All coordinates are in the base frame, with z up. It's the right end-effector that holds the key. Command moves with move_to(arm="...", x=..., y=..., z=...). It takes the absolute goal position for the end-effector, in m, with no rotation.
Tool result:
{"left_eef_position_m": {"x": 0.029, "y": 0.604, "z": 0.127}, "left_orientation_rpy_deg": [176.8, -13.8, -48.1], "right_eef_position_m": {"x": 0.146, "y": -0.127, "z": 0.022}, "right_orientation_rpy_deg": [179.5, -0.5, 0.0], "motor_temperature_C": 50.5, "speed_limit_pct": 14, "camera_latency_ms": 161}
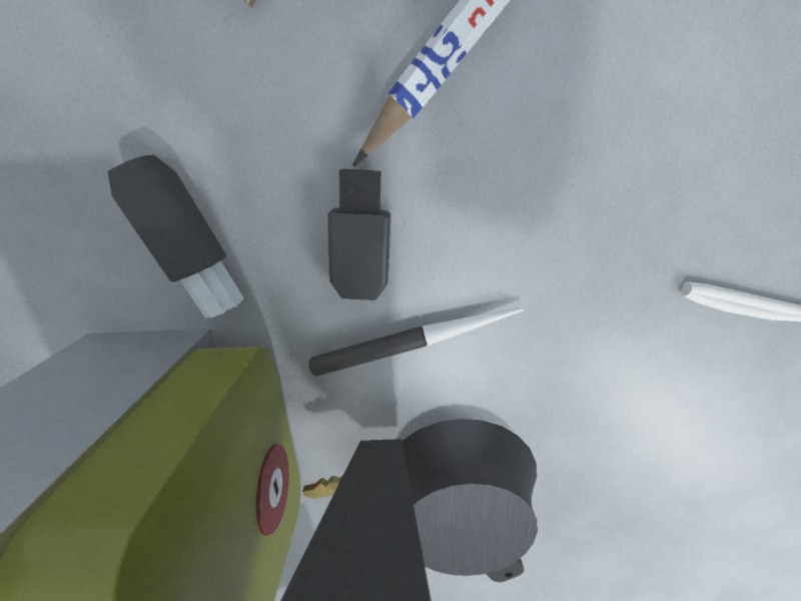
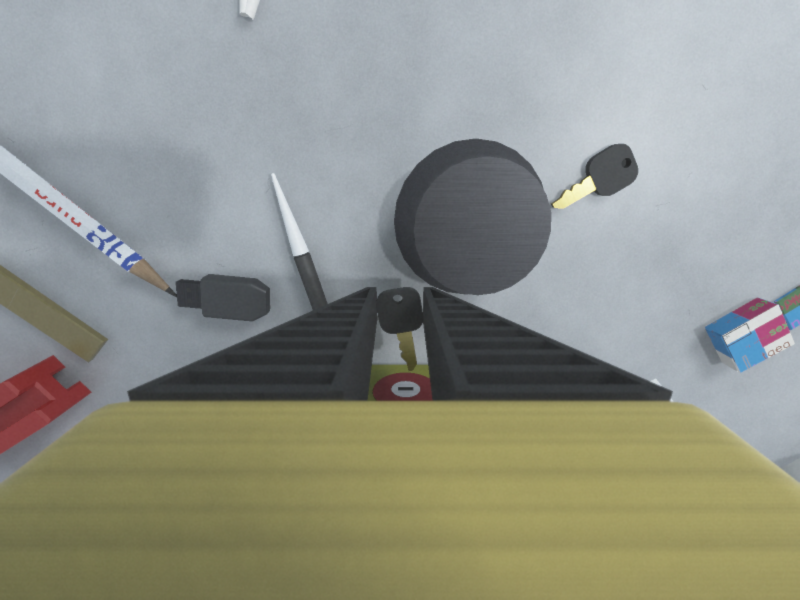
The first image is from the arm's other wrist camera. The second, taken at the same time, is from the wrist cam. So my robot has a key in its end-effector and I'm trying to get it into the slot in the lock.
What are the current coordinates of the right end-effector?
{"x": 0.146, "y": -0.127, "z": 0.022}
